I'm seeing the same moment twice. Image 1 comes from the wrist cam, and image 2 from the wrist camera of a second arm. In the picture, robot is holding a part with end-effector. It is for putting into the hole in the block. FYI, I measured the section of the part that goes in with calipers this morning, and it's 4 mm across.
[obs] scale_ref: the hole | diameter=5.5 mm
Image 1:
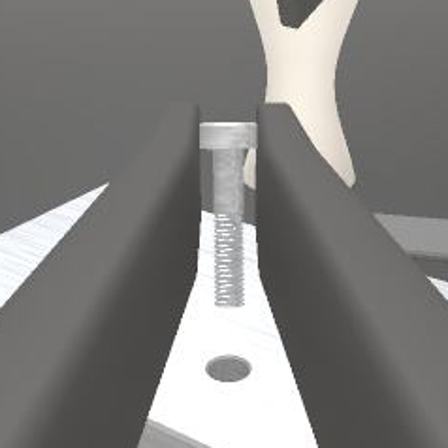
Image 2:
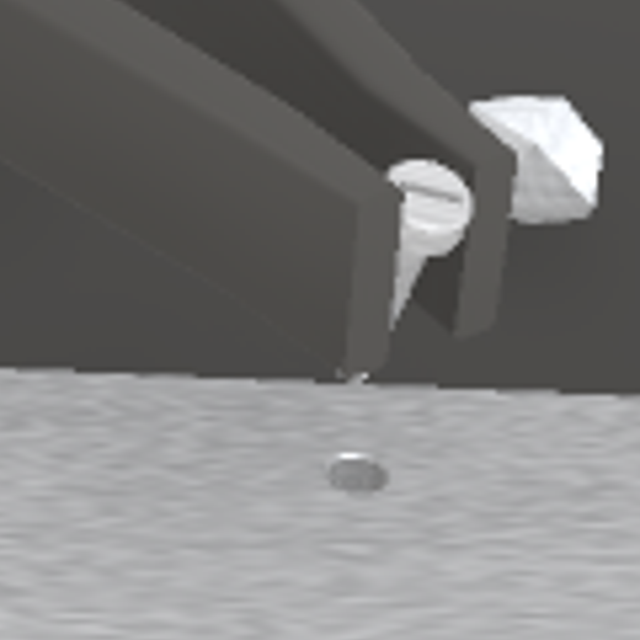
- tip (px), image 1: [229, 305]
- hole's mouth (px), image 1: [228, 368]
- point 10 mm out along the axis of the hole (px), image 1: [228, 302]
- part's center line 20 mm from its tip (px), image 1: [228, 146]
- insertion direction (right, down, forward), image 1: [-0.01, 0.95, 0.32]
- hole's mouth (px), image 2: [357, 472]
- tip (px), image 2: [350, 364]
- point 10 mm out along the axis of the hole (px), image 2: [365, 385]
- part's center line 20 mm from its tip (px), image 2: [418, 217]
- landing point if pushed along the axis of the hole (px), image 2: [341, 459]
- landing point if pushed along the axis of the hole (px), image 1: [229, 378]
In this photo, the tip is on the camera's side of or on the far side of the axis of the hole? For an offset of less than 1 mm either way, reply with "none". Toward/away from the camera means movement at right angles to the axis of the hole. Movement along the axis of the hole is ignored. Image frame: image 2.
far side
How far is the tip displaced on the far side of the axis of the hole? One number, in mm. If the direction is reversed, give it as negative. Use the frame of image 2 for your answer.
+2
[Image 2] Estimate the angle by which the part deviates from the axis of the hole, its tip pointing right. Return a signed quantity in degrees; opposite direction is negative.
-13
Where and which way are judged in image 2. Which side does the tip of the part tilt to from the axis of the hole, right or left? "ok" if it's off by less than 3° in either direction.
left
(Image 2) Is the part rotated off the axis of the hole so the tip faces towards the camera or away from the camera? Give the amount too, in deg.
away, 15°
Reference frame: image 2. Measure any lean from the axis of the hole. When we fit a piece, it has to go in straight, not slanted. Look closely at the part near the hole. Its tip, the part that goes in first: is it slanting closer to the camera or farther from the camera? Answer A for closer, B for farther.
B
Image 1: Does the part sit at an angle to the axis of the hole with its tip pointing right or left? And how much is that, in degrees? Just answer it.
0°
